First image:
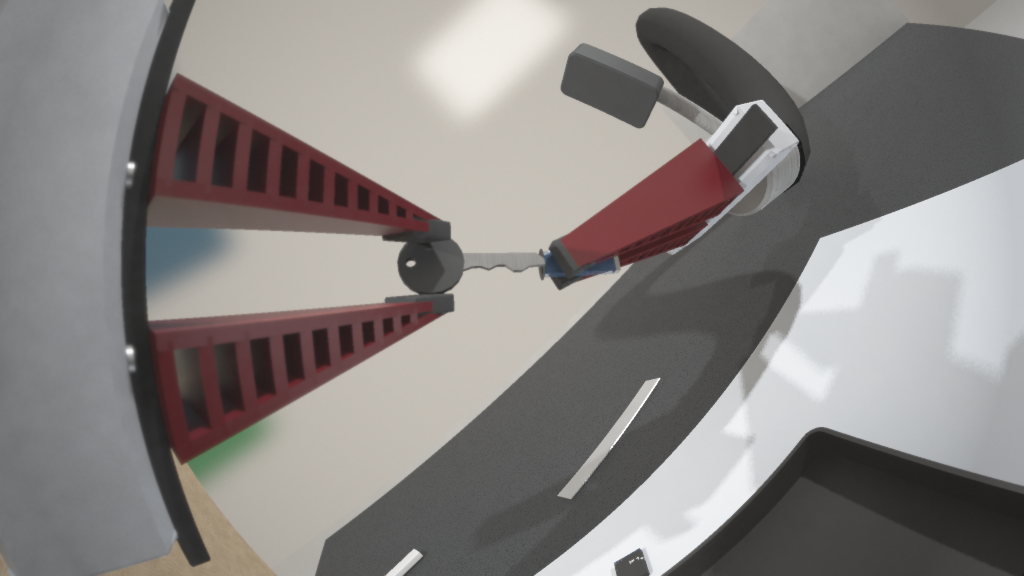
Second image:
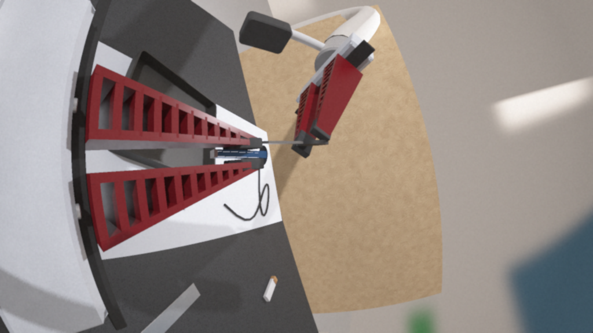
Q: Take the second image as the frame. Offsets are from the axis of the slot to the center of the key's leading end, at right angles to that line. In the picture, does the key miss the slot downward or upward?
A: It misses upward in the picture.
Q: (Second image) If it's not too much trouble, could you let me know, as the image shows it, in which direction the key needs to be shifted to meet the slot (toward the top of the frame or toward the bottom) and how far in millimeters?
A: Toward the bottom of the frame, 9 mm
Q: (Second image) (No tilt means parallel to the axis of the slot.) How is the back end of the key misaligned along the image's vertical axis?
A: Tilted up
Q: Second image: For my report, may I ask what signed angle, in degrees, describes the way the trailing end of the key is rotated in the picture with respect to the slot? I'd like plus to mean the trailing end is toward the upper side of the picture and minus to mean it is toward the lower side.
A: +3°
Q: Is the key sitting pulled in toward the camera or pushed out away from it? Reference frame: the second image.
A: Pushed out away from the camera, 4 mm.
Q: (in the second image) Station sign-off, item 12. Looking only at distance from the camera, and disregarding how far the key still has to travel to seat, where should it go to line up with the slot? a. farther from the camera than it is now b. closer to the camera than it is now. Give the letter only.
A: b
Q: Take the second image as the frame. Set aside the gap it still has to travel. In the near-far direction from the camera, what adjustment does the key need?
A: Move it nearer the camera.
